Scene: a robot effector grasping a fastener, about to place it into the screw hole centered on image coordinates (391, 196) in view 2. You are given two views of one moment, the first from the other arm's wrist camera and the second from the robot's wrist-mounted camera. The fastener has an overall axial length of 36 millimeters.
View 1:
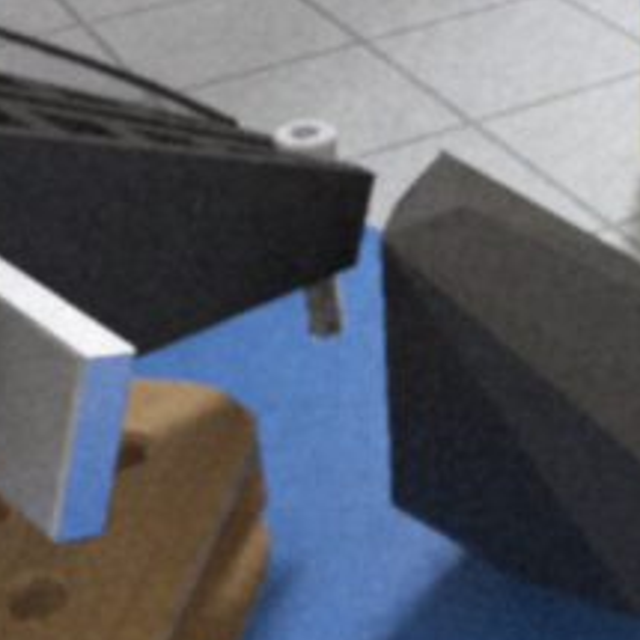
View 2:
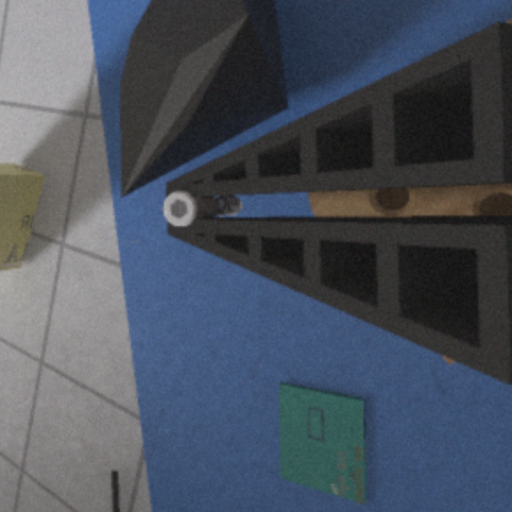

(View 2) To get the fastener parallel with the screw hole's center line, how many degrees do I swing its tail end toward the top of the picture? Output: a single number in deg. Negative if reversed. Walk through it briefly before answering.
Tip at [232, 205]
30 mm back along its center line: [188, 208]
If it were straight, that would be at [188, 208]
The difference has a component of 0.0 px toward the bottom of the picture
At about 3.7 px/mm, that's 0.0 / 3.7 = 0.0 mm
Its tail end leans asin(0.0 / 30) = 0° that way
So: 0
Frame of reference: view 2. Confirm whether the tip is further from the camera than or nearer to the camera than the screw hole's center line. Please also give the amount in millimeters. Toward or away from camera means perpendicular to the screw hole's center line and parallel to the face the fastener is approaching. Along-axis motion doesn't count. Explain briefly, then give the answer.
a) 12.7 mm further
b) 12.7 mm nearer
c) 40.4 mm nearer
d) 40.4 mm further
View 2: tip at [232, 205], screw hole at [391, 196]
View 1: tip at [326, 329], screw hole at [119, 450]
Let g be the gap along the axis, d the offset away from view 2's camera, and s the offset downward in view 2
s ≈ -0.1 mm
In view 2 it looks 40.0 mm out along the axis: 0.16 g + 0.99 d = 40.0
In view 1 it looks 11.7 mm out along the axis: 0.8 g + 0.29 d + 0.52 s = 11.7
Solving: g = 0.0 mm, d = 40.4 mm
So: d
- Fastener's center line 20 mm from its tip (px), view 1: [313, 222]
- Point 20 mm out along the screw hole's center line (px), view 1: [97, 336]
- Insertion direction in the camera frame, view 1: [0.07, 0.87, 0.49]
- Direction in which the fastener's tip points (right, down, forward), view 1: [0.07, 0.87, 0.49]
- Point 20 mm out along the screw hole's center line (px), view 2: [374, 197]
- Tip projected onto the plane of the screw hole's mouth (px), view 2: [232, 205]
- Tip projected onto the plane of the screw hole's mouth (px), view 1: [326, 330]
